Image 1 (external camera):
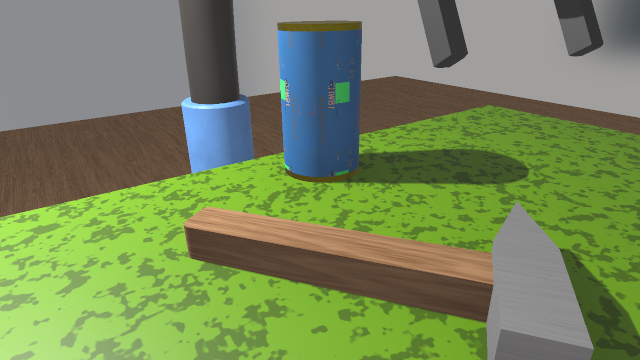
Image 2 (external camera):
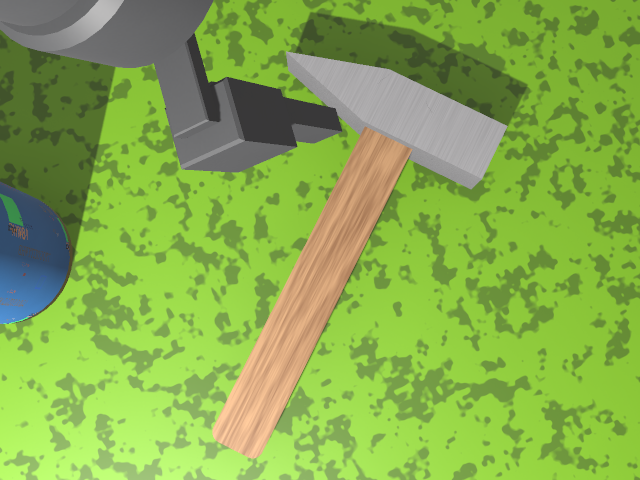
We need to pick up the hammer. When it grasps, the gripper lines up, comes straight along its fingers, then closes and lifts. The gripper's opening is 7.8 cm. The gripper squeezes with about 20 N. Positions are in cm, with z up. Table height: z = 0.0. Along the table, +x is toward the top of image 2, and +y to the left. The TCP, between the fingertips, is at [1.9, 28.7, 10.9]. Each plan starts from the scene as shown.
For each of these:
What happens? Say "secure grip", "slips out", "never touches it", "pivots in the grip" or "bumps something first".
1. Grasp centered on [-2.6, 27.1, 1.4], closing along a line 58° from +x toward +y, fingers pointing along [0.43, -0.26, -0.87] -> pivots in the grip
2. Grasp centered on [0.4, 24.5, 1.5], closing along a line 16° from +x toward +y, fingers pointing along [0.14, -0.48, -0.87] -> slips out
